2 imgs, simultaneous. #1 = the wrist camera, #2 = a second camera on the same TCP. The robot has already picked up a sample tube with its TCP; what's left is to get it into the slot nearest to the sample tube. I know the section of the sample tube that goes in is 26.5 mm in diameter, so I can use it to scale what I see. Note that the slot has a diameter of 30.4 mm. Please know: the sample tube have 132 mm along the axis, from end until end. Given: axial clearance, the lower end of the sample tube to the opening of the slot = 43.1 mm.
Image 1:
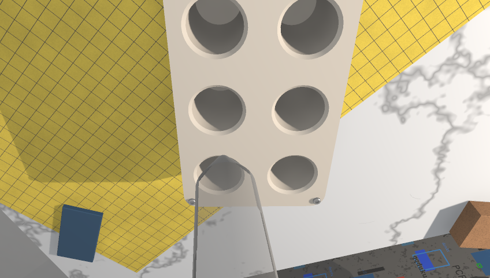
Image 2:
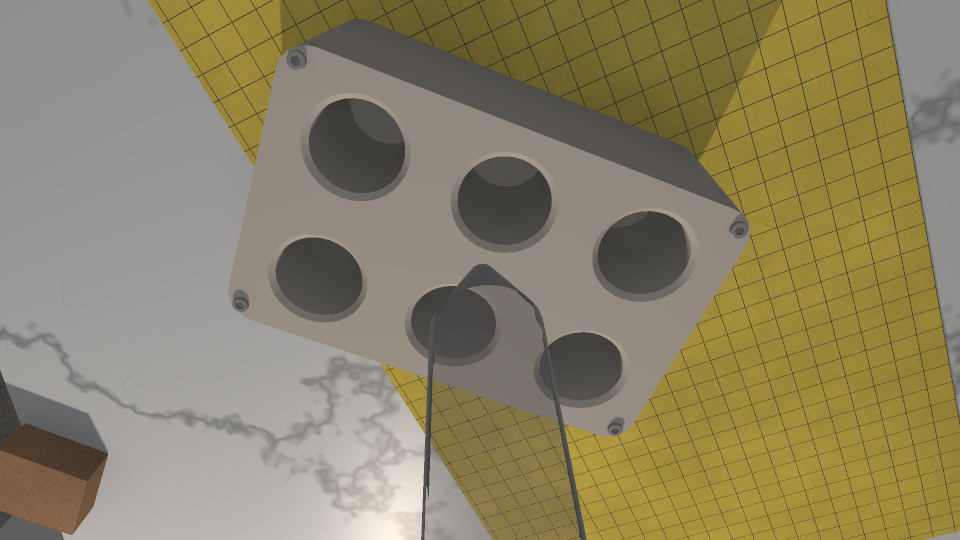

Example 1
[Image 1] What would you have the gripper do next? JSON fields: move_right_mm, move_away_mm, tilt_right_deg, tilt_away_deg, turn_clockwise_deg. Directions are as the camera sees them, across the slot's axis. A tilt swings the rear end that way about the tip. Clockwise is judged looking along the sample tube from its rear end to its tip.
{"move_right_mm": -4.6, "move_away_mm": -3.4, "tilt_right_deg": -4, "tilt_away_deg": 7, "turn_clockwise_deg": 0}
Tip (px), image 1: (223, 160)
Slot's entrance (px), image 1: (217, 111)
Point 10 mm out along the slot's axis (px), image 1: (216, 120)
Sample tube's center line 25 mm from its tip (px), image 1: (226, 189)
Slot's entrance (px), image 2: (504, 204)
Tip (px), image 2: (482, 274)
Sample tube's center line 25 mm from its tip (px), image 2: (487, 335)
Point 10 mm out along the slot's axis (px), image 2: (503, 216)
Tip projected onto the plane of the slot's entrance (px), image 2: (488, 212)
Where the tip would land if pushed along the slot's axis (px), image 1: (224, 116)

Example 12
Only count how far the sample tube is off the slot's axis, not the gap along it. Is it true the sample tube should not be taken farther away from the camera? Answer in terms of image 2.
Yes

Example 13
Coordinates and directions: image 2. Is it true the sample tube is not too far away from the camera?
No
